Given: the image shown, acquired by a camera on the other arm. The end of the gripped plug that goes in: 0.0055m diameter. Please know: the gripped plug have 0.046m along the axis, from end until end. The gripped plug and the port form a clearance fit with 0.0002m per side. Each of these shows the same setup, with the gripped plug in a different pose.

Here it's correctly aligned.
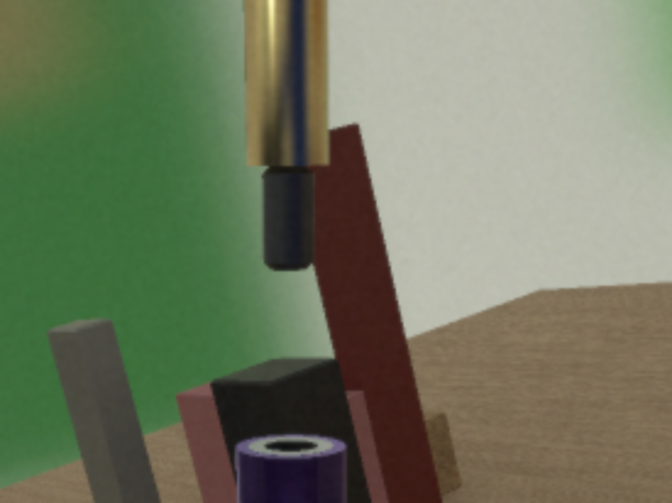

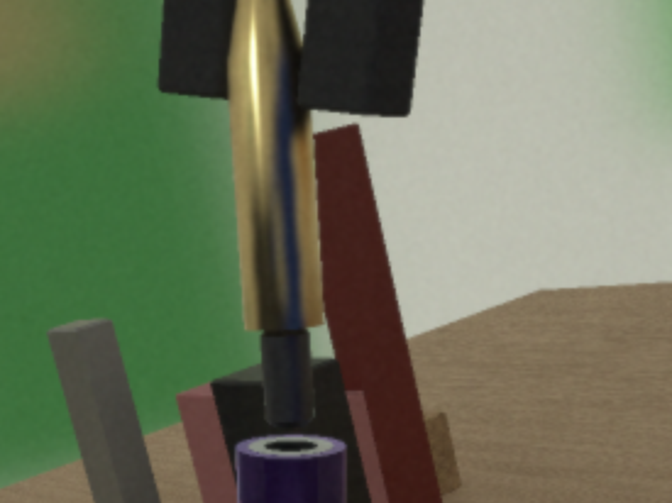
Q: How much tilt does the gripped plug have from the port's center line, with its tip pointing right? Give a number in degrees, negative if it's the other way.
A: +3

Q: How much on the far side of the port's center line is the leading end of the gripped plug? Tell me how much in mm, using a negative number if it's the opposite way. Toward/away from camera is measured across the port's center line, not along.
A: 0.0

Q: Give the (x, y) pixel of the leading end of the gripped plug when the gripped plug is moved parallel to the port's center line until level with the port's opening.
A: (290, 446)

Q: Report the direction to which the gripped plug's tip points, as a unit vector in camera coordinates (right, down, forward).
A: [0.07, 0.98, 0.17]

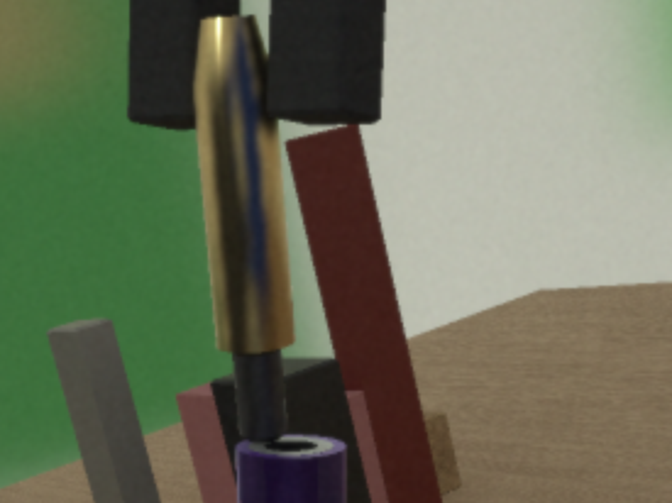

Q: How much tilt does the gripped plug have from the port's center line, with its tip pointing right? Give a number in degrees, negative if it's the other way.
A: +4

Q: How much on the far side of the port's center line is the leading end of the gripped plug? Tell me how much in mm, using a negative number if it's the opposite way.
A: +2.9

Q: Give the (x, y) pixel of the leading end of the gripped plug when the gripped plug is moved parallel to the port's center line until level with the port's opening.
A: (264, 441)

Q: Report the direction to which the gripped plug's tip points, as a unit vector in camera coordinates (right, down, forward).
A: [0.08, 0.95, 0.29]

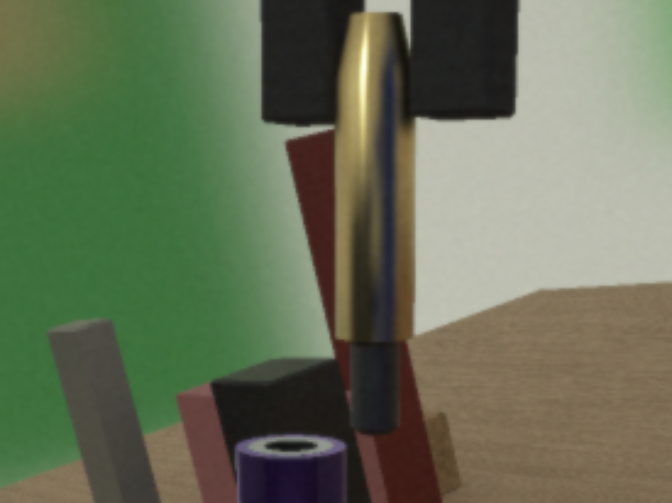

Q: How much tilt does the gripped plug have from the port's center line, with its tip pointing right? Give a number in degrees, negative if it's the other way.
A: 0

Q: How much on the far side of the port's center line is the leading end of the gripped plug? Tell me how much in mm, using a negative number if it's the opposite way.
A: +4.5

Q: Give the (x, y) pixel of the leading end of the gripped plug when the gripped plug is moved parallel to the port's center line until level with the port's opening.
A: (374, 437)

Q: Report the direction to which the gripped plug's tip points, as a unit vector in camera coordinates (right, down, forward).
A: [0.02, 0.98, 0.20]

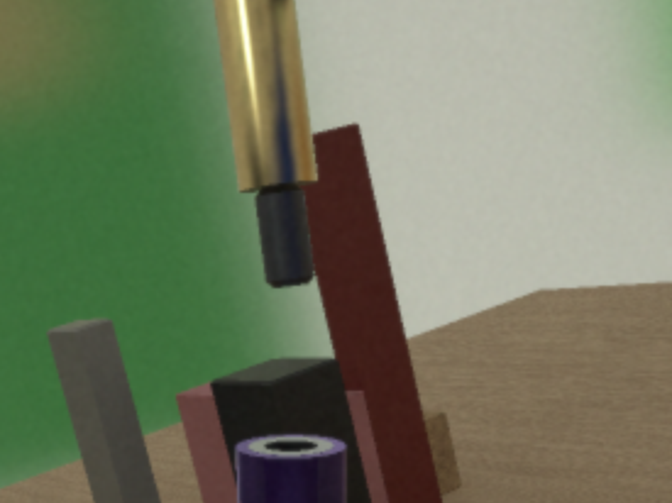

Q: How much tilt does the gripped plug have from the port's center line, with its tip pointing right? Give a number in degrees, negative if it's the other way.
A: +7

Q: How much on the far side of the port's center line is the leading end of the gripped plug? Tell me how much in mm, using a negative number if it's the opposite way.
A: +3.3

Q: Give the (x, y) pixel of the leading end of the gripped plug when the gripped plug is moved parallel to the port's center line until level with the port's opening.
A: (292, 440)

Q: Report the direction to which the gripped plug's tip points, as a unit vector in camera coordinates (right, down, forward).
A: [0.13, 0.99, 0.11]

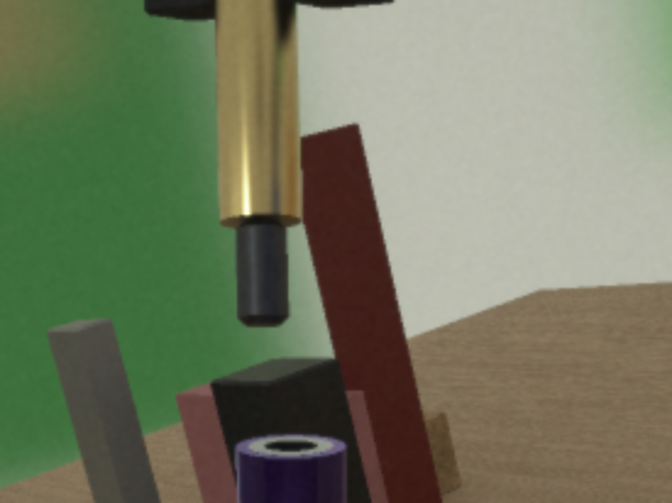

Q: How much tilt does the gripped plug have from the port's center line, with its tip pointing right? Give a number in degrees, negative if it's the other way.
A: +1

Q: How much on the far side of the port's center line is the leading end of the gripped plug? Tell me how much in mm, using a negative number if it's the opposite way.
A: -4.6

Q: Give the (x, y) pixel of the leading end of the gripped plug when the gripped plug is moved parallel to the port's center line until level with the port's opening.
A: (265, 455)

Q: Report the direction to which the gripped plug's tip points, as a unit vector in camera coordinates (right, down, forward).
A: [0.02, 1.00, -0.04]

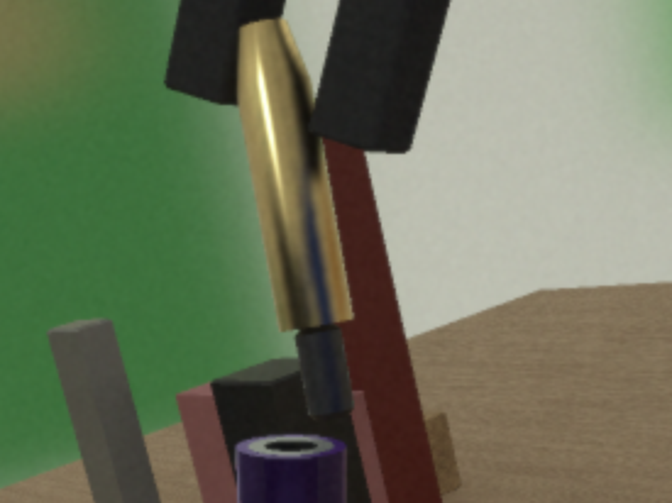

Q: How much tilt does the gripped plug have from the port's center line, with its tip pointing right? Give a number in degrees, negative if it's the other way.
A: +10

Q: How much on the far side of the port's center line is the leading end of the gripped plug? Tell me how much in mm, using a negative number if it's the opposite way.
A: +8.5

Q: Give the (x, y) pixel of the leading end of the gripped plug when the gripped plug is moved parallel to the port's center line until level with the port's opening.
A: (332, 430)

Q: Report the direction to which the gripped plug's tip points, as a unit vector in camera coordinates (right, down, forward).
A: [0.18, 0.98, 0.09]

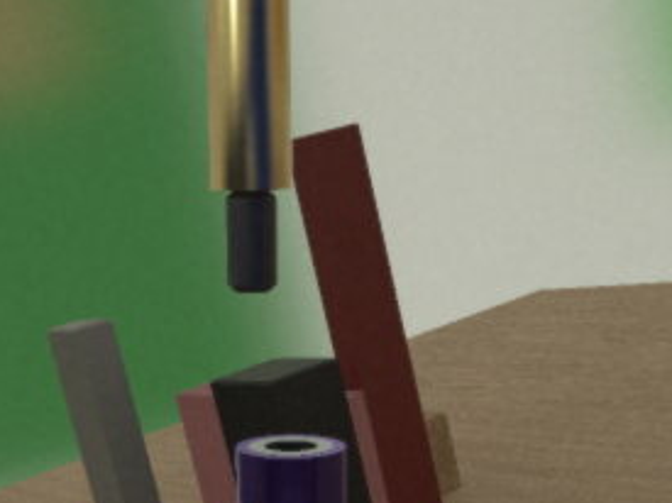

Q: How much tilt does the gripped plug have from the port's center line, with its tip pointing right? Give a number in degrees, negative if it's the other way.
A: 0

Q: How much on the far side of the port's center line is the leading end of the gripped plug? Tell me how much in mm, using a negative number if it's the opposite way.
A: +1.4

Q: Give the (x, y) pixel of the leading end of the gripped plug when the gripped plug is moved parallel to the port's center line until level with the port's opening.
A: (255, 444)

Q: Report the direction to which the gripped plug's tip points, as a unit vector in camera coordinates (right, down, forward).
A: [0.02, 0.98, 0.20]
